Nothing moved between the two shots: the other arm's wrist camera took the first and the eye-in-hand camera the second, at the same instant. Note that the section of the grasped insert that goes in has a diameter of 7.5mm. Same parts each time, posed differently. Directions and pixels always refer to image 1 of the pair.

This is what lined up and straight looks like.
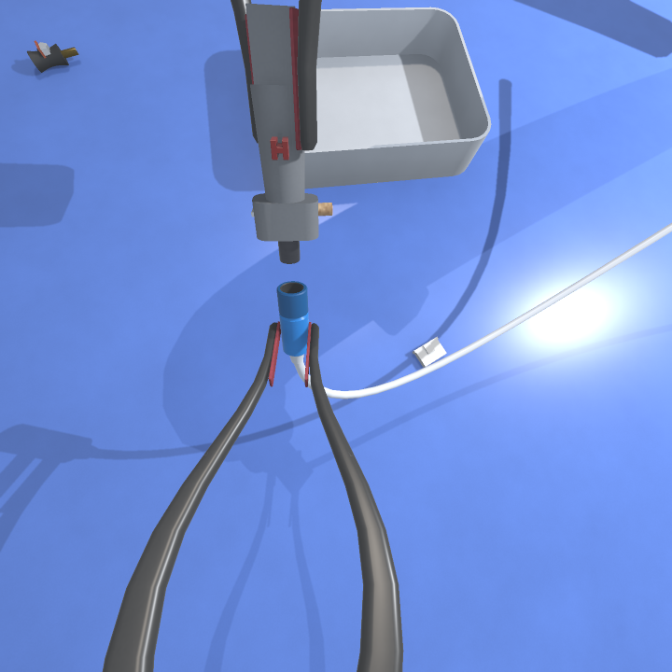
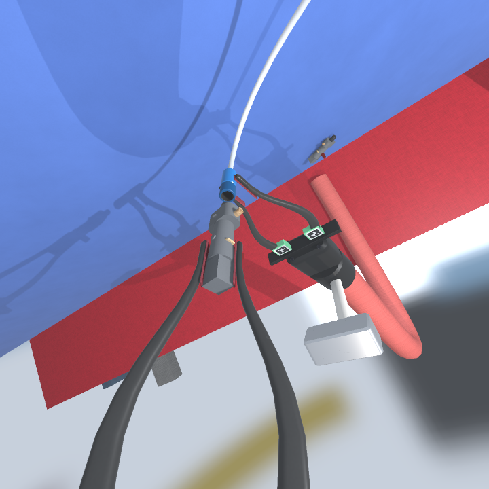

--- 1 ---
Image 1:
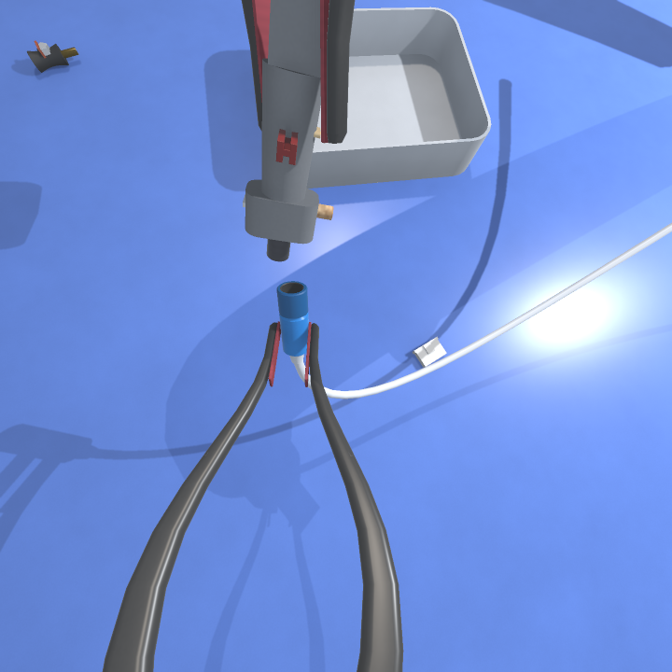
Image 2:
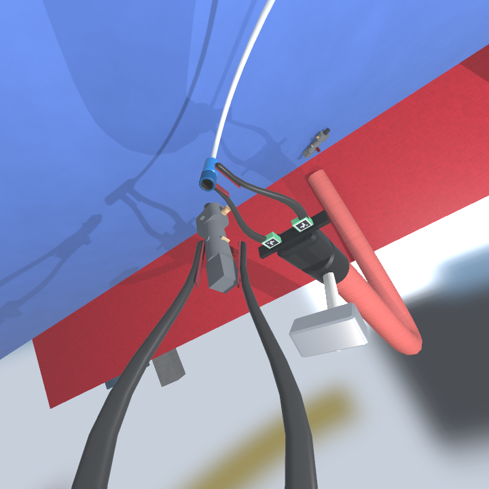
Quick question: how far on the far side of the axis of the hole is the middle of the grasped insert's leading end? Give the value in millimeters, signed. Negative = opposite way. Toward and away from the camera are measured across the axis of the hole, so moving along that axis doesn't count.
-6.7

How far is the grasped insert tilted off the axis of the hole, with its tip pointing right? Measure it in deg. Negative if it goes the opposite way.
-9

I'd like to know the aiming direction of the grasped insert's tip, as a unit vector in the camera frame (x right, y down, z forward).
[-0.21, 0.69, 0.69]
